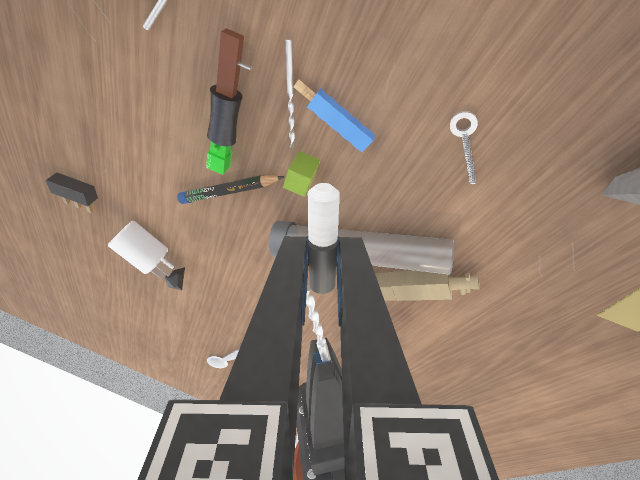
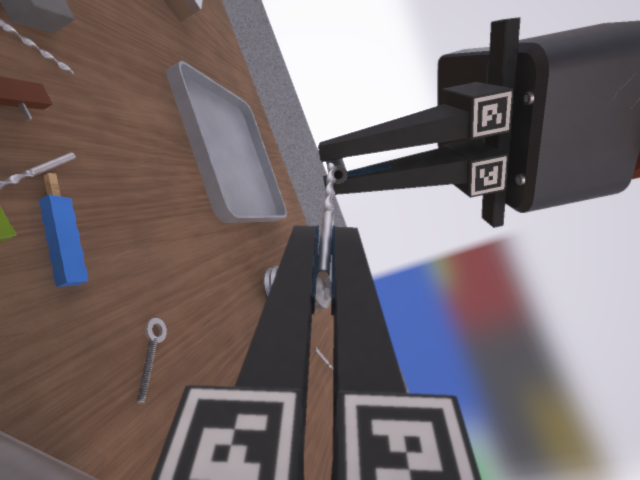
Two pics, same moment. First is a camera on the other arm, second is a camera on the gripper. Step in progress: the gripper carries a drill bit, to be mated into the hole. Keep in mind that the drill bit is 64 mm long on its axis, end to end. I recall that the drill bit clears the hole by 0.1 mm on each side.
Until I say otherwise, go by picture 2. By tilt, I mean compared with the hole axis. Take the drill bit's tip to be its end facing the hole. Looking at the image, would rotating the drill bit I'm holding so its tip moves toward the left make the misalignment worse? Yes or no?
No

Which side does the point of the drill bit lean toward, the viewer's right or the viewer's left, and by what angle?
The viewer's right, 8.2°

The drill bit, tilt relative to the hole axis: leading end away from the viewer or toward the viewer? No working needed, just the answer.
Toward

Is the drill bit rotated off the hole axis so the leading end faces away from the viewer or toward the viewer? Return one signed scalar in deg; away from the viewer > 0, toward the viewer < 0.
-8.4

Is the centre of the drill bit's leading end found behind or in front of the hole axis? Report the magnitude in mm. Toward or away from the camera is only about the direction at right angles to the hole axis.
5.5 mm in front

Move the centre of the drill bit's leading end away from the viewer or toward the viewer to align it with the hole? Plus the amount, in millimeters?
5.5 mm away

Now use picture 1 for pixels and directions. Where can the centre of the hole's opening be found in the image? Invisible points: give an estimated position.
(322, 285)

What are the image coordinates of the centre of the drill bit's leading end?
(305, 287)

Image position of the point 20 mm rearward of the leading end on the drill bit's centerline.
(315, 321)

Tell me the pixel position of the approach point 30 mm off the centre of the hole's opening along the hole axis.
(321, 344)

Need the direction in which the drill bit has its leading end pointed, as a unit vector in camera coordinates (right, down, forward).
[-0.15, -0.70, -0.70]

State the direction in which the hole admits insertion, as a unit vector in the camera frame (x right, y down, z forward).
[0.01, -0.79, -0.61]

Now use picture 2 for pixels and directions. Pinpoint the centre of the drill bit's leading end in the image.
(332, 166)

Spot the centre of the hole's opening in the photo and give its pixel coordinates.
(338, 175)

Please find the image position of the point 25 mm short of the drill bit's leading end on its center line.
(329, 198)

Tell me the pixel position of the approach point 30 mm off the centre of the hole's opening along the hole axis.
(345, 202)

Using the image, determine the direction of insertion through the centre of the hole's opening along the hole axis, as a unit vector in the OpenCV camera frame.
[-0.04, -0.48, 0.88]

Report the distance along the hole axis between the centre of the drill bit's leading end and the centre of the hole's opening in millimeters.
3.2 mm

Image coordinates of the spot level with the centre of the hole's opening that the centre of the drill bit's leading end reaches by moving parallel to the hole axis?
(331, 163)

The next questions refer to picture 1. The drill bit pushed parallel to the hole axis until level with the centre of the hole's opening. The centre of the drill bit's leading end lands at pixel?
(305, 280)
